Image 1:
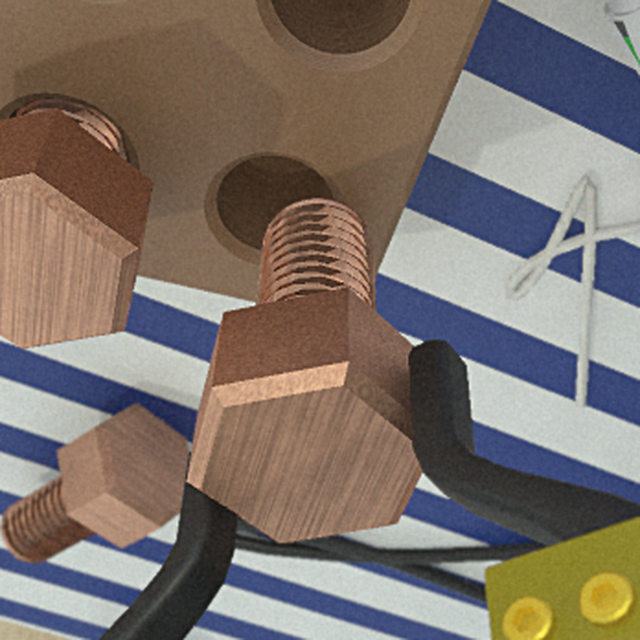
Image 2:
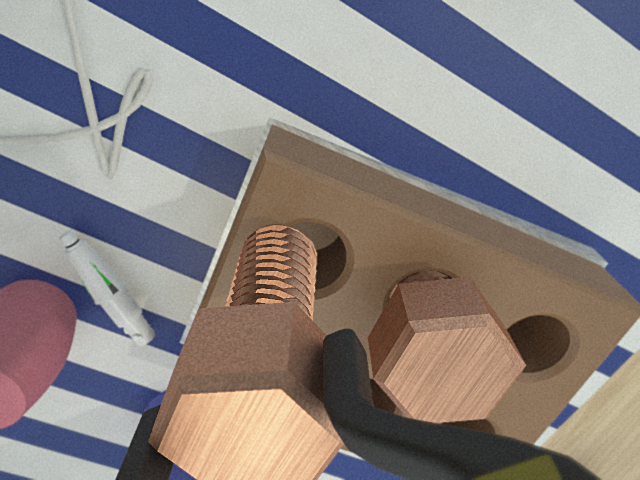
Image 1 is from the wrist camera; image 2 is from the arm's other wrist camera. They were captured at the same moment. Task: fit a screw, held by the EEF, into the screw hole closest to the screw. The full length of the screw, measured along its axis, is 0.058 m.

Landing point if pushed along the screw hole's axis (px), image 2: x=280, y=246
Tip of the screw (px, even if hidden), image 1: x=318, y=244
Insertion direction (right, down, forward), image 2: [0.00, -0.43, 0.90]
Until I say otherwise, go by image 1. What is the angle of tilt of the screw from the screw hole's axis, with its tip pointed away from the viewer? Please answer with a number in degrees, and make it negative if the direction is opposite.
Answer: 7.3
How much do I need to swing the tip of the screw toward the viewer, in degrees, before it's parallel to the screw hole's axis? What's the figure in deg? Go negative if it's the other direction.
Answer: 7.3
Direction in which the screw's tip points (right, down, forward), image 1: [-0.01, -0.68, 0.73]
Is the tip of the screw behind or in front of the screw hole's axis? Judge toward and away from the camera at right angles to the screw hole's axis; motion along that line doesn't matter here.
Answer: Behind
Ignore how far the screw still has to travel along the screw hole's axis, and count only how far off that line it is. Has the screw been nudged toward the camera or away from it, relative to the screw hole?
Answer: Away from it
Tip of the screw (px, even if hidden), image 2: x=279, y=254
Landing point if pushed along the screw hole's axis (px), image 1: x=319, y=228
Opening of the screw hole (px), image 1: x=275, y=213
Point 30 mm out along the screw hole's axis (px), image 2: x=305, y=323
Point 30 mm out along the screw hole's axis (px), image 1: x=264, y=328
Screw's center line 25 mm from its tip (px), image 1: x=315, y=326
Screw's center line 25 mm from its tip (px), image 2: x=268, y=317
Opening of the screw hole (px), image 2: x=307, y=260
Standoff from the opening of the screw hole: 4.5 mm
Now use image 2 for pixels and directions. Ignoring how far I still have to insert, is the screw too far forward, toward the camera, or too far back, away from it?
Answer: It's too far forward.
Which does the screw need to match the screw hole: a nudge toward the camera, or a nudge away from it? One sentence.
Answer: It needs a nudge away from the camera.
